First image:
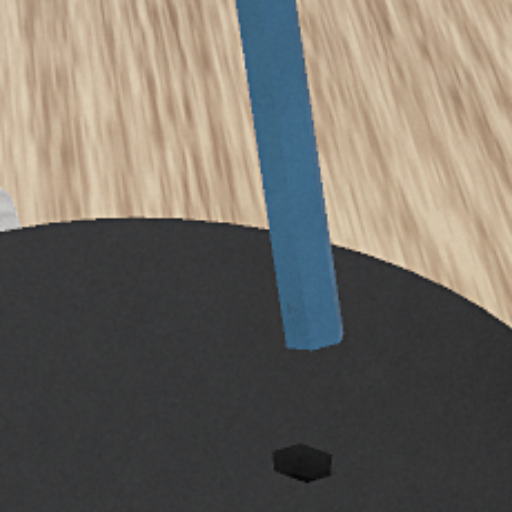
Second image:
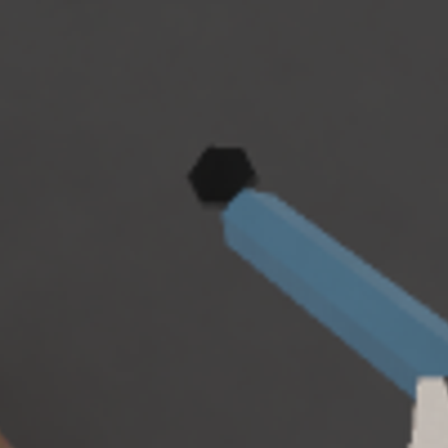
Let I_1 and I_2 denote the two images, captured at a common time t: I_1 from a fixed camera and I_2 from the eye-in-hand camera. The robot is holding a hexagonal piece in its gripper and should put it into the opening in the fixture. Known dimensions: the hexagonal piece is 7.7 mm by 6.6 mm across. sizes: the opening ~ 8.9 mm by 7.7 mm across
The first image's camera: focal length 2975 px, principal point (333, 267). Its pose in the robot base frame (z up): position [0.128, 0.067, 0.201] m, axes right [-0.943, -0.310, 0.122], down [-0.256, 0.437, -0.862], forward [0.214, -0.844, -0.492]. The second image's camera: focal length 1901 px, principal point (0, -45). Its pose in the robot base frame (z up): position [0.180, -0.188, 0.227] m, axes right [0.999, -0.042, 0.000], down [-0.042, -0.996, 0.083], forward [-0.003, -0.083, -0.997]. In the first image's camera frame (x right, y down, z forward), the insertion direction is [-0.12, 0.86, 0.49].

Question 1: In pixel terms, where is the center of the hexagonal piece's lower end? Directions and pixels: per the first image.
(315, 340)

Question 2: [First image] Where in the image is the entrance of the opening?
(303, 463)

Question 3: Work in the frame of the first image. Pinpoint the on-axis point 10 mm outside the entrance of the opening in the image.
(313, 395)

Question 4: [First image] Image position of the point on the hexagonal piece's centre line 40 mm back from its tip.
(269, 22)

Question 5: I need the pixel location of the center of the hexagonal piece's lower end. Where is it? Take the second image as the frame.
(250, 219)

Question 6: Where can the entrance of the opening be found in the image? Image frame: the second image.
(223, 178)

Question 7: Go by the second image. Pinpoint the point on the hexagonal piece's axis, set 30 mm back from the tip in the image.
(384, 324)

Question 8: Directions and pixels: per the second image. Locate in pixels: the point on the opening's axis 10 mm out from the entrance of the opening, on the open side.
(233, 195)

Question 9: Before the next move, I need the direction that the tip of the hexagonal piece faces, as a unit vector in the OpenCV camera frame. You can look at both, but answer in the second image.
[-0.32, -0.22, 0.92]

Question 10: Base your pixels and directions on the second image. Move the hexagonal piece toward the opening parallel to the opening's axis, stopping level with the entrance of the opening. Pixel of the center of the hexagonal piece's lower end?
(232, 188)

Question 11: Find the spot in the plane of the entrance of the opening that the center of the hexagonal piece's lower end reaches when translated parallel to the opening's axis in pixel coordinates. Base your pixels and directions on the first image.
(299, 455)

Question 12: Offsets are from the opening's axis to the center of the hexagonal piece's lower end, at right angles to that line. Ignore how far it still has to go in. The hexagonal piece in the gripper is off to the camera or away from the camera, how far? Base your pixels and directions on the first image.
Away from the camera, 1.6 mm.

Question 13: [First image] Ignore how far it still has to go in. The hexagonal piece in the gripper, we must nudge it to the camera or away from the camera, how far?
To the camera, 1.6 mm.

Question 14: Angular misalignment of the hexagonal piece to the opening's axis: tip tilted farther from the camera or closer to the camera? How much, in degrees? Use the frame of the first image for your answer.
Closer, 14 degrees

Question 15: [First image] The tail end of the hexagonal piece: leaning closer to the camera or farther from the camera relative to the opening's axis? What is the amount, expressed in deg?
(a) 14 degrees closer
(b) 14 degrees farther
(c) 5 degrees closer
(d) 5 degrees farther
b

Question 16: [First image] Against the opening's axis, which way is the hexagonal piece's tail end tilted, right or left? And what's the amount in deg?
Left, 16 degrees

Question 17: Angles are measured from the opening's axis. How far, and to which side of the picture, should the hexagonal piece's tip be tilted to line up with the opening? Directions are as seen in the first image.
16° to the left

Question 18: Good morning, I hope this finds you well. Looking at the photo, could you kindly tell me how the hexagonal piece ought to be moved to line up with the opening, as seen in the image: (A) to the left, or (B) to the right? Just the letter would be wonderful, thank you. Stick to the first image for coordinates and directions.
B

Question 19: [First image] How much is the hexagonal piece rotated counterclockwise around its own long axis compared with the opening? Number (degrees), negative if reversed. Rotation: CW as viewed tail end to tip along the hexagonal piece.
-12

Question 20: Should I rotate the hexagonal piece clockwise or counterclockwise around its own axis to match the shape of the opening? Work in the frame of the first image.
Counterclockwise

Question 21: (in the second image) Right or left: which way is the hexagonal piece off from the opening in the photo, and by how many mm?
Right, 1.1 mm

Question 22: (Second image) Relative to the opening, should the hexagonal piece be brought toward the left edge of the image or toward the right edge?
It should be brought toward the left edge.
